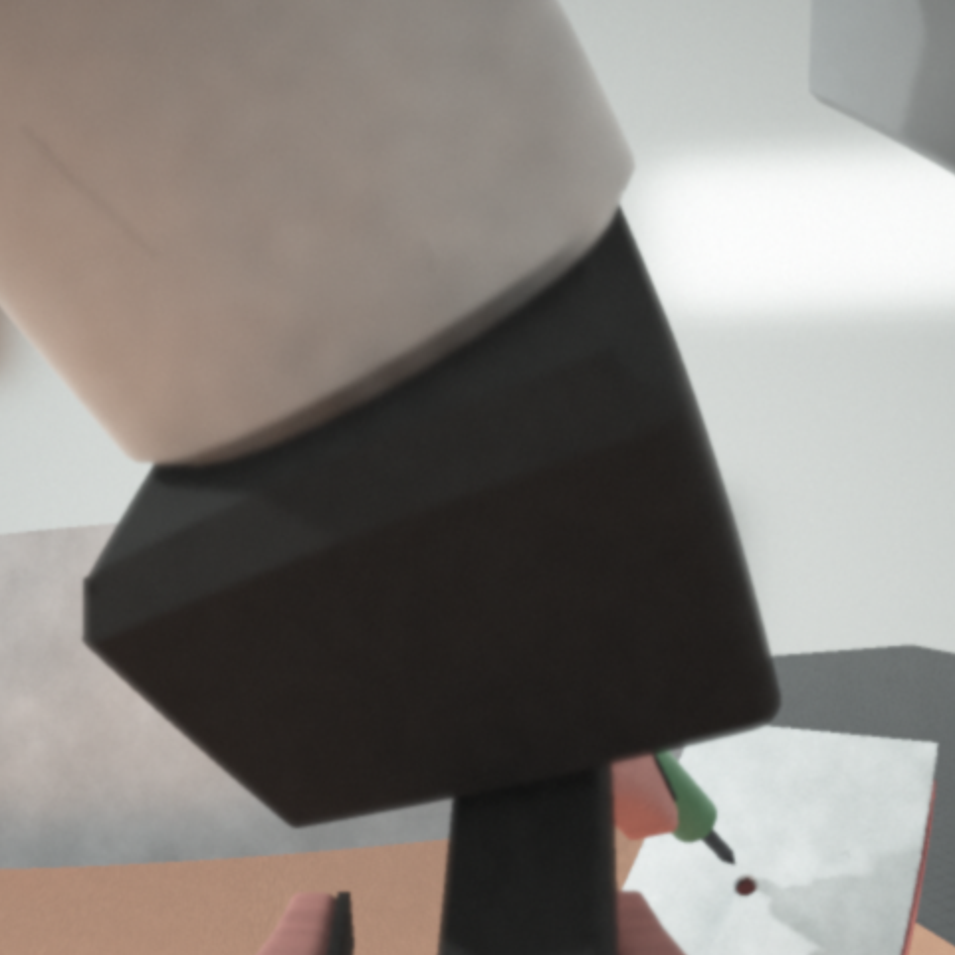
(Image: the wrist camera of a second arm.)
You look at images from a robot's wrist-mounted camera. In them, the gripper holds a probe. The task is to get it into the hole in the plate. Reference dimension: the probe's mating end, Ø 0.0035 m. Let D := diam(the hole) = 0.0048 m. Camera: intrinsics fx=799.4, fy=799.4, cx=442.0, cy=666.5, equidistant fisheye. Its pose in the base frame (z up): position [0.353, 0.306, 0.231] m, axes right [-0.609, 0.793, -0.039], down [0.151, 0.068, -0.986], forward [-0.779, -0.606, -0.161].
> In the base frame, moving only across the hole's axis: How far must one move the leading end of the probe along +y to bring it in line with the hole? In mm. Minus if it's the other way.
+3
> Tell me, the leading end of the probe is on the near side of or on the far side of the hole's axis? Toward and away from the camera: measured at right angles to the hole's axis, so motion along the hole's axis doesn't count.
far side
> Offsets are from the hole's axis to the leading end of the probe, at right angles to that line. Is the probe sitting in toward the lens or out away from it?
out
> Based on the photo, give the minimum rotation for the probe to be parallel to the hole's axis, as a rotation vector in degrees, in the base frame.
[-9, -14, 6]
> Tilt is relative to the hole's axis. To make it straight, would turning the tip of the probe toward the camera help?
Yes
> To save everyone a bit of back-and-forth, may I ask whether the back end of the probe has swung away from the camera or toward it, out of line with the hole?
Toward
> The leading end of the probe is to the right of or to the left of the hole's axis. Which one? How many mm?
2 mm left
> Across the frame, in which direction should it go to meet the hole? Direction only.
right
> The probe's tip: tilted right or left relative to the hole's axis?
right
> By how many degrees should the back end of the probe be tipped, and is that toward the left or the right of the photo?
16.0°, toward the right.
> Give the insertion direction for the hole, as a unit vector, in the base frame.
[-0.55, 0.00, -0.83]
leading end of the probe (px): (734,864)
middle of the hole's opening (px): (745,885)
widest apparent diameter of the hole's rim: 21 px
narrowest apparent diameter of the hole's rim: 17 px
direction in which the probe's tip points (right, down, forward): [0.62, 0.56, 0.55]
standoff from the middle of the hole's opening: 5 mm
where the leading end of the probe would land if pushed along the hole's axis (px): (737,877)
